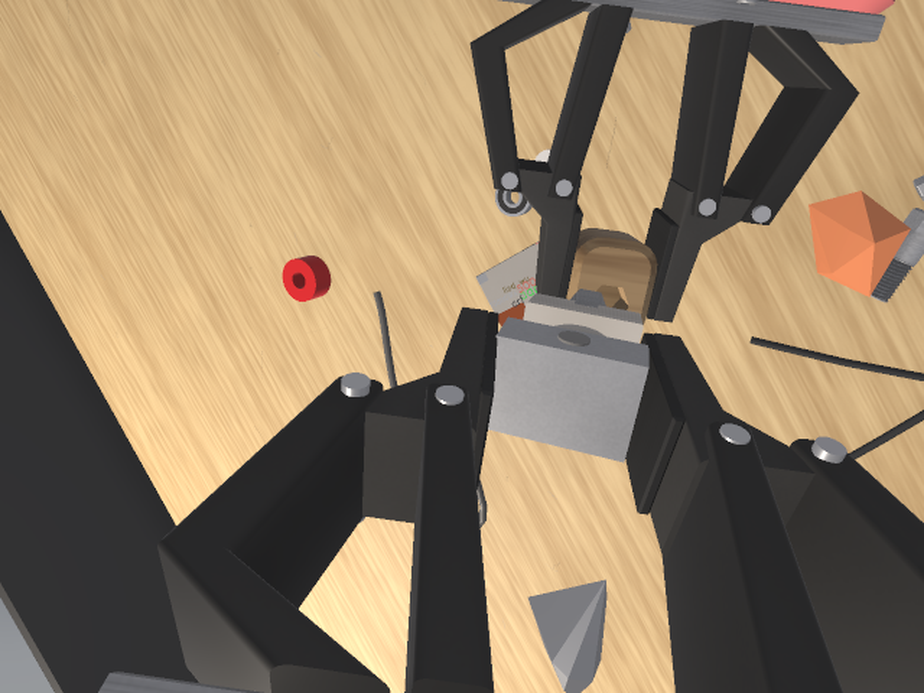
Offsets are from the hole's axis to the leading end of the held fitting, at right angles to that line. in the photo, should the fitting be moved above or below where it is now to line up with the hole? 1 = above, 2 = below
2
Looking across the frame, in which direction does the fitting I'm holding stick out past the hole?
To the left.
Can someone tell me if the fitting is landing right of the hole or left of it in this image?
It's landing left of it.
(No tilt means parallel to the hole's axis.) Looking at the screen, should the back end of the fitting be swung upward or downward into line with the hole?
upward
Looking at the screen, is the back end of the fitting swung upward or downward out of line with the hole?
downward
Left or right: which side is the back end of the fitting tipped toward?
Left
